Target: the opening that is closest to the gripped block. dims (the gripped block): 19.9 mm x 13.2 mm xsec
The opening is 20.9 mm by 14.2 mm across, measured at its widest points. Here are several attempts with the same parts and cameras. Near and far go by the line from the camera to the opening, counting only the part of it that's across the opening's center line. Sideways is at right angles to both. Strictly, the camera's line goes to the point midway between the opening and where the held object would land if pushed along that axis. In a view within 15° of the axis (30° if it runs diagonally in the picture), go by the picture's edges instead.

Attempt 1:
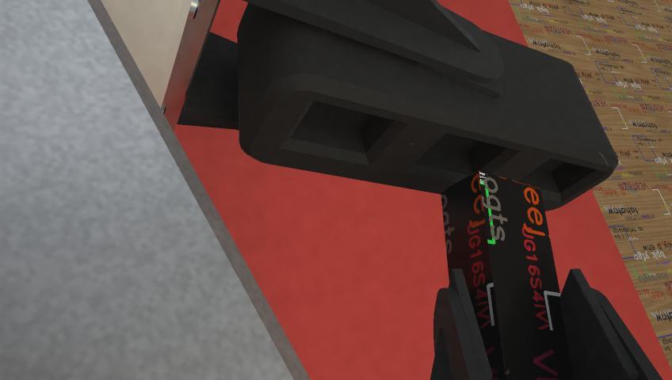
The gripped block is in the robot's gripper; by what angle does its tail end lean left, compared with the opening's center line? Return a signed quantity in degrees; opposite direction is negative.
8.3
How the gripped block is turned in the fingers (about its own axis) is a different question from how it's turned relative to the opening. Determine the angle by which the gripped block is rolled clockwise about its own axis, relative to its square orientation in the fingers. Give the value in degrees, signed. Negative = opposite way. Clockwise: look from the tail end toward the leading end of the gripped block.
28.4
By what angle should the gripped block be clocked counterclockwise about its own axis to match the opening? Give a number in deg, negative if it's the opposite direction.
1.3
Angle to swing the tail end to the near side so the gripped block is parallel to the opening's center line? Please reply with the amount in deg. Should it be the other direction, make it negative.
3.5
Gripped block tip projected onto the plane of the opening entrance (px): [477, 149]
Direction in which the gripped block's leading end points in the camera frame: [0.00, -0.91, 0.42]
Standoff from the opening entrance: 11.7 mm

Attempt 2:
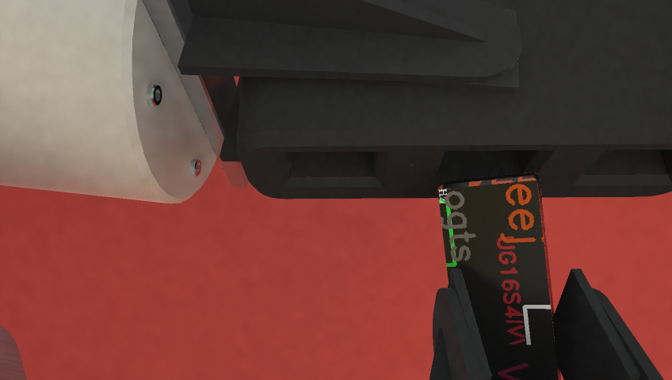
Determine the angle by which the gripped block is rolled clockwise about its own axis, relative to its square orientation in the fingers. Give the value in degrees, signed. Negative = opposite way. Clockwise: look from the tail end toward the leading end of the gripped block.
-24.2
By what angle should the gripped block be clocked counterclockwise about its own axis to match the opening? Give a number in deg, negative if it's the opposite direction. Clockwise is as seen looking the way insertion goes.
-25.3
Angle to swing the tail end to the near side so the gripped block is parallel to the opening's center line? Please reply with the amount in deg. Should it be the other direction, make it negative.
29.1
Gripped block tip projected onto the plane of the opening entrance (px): [486, 158]
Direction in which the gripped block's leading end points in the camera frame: [-0.13, -0.99, -0.06]
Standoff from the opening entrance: 4.9 mm

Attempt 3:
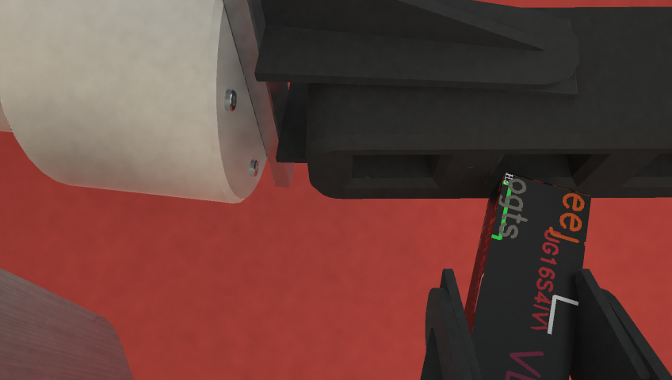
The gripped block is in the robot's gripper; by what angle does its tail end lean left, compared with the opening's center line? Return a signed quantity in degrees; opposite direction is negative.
16.3
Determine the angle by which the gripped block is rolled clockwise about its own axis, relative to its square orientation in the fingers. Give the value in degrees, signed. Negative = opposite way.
0.1
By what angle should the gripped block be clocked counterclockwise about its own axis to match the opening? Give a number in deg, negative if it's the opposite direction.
0.6
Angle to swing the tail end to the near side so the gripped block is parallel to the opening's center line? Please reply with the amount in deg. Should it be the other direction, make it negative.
-7.9
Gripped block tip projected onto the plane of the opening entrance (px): [534, 175]
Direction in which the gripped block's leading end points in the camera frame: [0.31, -0.86, 0.40]
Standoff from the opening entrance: 4.8 mm

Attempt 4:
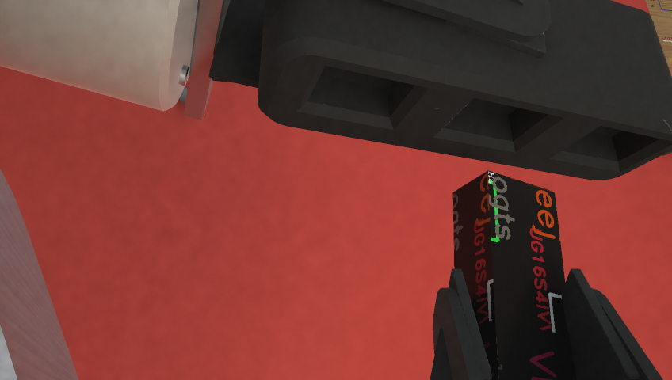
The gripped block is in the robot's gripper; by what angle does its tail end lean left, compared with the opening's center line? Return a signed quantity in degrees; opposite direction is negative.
4.1
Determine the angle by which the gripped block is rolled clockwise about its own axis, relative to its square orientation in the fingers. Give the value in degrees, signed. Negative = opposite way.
23.7
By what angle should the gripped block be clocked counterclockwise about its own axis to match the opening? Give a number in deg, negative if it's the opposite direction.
4.7
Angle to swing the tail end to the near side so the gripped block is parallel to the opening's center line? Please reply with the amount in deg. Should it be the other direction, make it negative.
-3.2
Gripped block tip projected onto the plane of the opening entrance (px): [495, 141]
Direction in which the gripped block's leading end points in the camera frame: [0.09, -0.89, 0.44]
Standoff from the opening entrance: 13.7 mm
